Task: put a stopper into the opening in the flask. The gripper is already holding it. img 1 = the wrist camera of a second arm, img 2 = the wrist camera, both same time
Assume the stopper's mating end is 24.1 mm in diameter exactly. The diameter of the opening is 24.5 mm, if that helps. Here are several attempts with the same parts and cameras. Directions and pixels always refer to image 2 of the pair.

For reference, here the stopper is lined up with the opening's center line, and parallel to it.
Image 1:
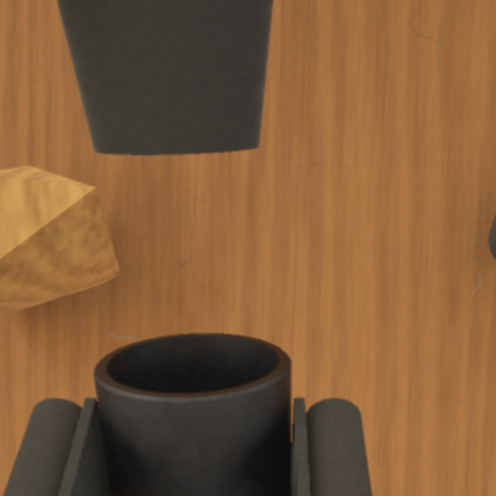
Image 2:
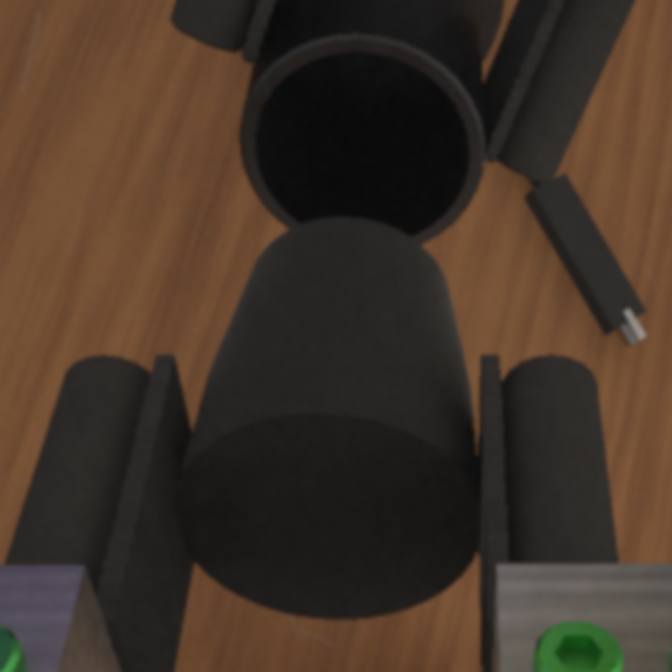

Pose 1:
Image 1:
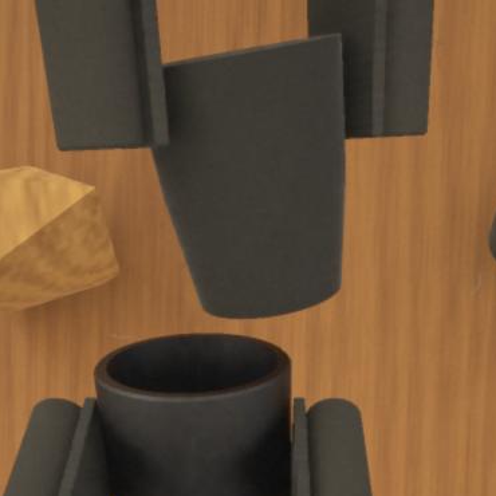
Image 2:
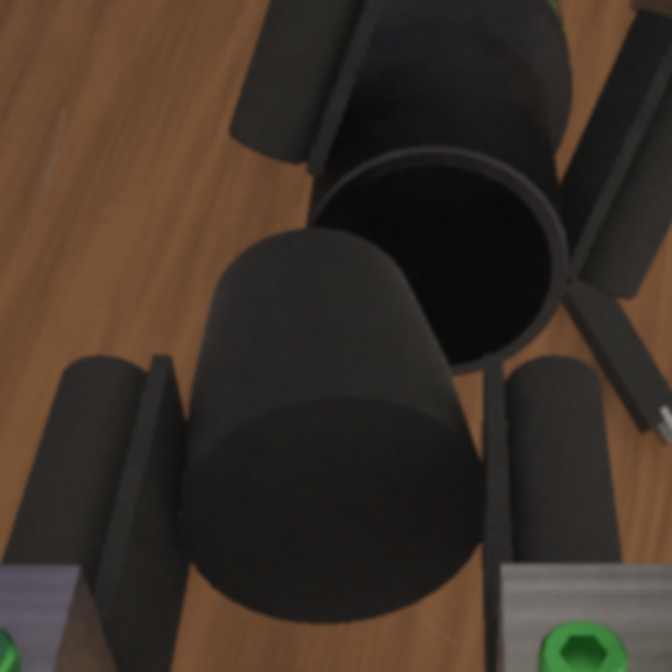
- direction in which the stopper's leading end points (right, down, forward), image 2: [-0.16, -0.69, 0.70]

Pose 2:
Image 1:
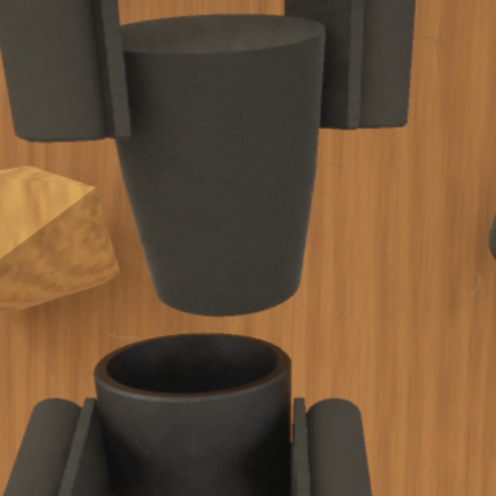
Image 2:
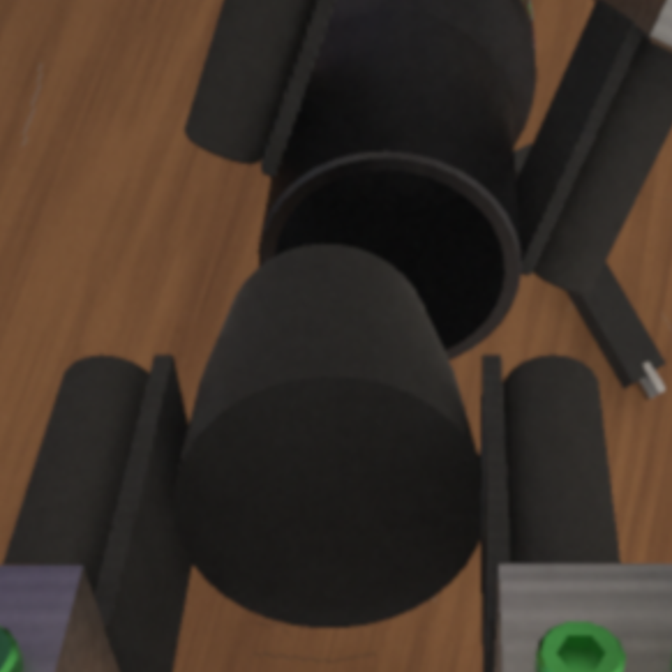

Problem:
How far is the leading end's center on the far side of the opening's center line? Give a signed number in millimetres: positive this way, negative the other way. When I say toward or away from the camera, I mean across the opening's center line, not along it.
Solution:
1.1
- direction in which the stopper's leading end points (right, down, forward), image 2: [-0.10, -0.61, 0.78]
